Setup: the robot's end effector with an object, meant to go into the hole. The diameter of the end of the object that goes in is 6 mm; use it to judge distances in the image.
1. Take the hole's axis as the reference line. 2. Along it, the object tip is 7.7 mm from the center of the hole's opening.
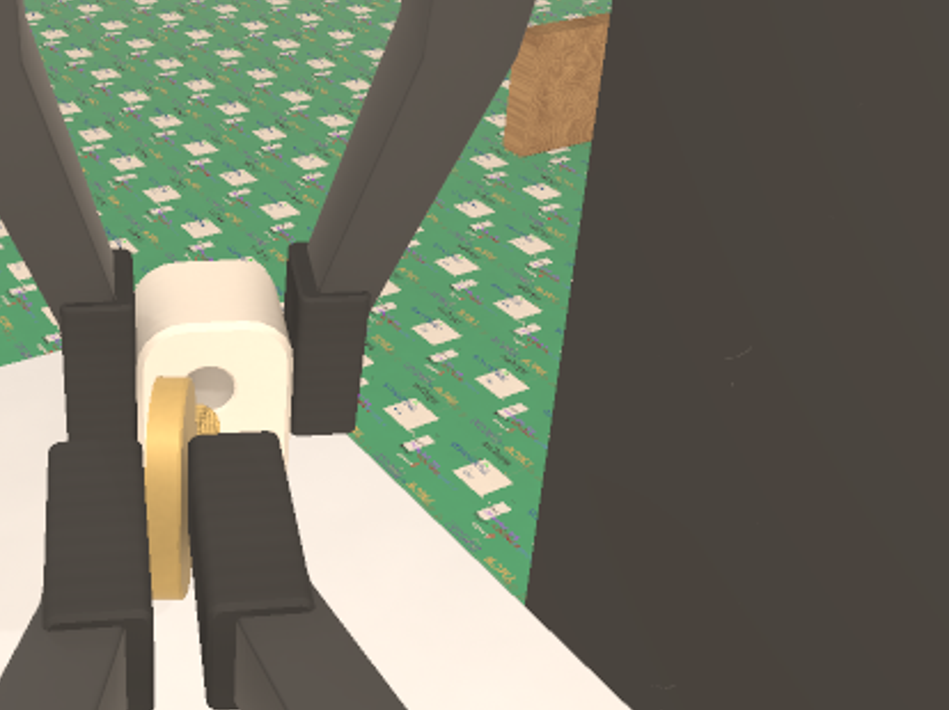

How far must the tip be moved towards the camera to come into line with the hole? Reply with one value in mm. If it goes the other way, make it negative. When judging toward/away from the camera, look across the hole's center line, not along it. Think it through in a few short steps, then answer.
Tip at [197, 425], hole at [208, 390]
Gap along the axis ≈ 7.7 mm
Pushed straight in, it lands at [193, 390]
Its miss has a component of 2.4 px nearer to the camera
Scale that way ≈ 6.07 px/mm
Offset = 2.4 / 6.07 = 0.4 mm
Answer: -0.4
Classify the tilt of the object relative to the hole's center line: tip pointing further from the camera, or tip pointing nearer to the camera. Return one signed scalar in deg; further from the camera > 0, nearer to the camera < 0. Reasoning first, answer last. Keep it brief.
Tip at [197, 425]
30 mm back along its center line: [170, 491]
If it were straight, that would be at [220, 593]
The difference has a component of 89.1 px nearer to the camera
At about 7.06 px/mm, that's 89.1 / 7.06 = 12.6 mm
Its tail end leans asin(12.6 / 30) = 25° that way, so its tip points further from the camera
Answer: 25
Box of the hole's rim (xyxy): [181, 368, 234, 412]
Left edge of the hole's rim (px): [181, 394]
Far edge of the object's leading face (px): [199, 447]
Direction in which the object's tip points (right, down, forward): [0.03, -0.09, 1.00]
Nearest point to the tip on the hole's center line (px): [213, 425]
